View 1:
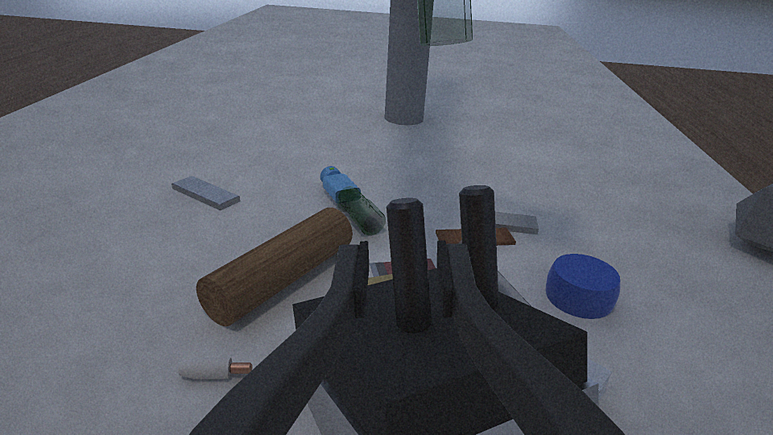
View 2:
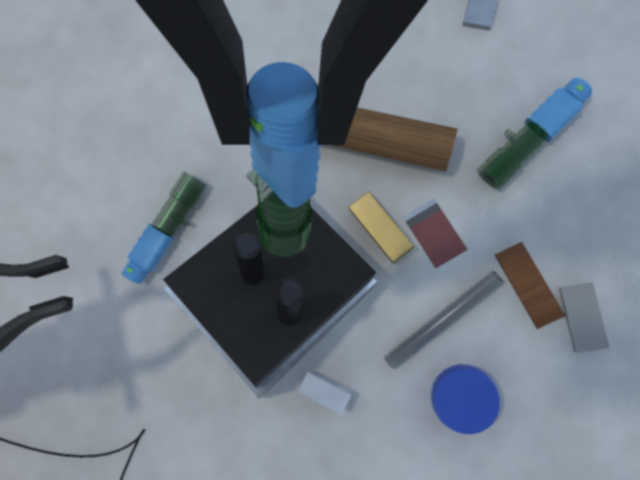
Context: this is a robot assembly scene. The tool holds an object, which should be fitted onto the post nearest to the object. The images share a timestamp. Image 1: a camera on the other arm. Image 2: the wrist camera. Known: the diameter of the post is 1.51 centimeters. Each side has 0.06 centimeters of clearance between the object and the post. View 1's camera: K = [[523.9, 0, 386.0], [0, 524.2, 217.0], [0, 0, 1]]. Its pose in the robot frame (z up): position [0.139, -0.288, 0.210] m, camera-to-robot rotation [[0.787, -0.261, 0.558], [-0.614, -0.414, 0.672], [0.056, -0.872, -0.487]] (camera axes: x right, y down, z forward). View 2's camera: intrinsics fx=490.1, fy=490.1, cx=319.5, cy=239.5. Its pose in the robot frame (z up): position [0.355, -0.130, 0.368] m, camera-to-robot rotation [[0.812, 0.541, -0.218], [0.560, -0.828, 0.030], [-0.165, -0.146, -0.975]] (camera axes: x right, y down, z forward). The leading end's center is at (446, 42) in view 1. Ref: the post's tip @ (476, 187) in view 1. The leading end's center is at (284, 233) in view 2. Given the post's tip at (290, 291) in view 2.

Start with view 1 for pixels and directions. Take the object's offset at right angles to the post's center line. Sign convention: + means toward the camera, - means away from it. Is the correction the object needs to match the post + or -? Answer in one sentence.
The correction is -.
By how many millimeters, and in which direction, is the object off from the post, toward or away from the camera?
2.0 mm toward the camera
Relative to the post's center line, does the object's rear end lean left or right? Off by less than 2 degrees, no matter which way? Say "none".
none
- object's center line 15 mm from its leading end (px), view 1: (444, 3)
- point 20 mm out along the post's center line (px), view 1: (473, 141)
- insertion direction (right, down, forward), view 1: [0.09, 0.97, 0.22]
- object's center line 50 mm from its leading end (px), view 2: (283, 176)
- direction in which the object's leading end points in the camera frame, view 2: [-0.06, 0.36, 0.93]
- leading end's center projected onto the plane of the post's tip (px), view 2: (284, 275)
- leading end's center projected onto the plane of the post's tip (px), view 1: (455, 189)
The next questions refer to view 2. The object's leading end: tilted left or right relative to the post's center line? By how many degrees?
0 degrees
